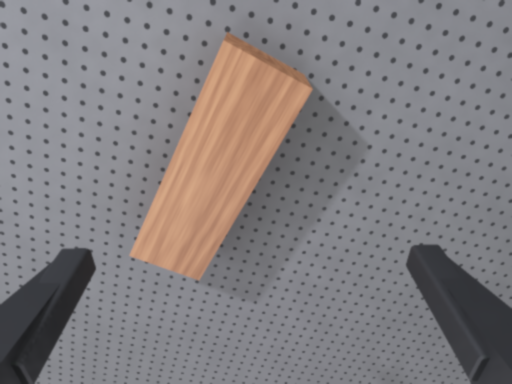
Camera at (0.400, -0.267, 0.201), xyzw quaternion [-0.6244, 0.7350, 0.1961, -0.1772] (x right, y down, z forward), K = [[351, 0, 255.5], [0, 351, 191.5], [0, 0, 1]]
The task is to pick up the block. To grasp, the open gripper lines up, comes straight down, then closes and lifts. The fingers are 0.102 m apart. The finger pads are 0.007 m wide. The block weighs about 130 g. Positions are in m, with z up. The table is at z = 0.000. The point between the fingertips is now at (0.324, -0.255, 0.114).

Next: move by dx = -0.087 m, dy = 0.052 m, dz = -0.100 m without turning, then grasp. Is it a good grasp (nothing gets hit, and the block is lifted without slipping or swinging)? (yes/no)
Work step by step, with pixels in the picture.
Open fingertips: (126, 265) and (271, 264)
Their height above the table: 0.014 m
Way in: clear.
The fingers overlap it by 0.016 m from their tips.
They meet a corner or a slope.
That's too steep for friction to hold.
Answer: no
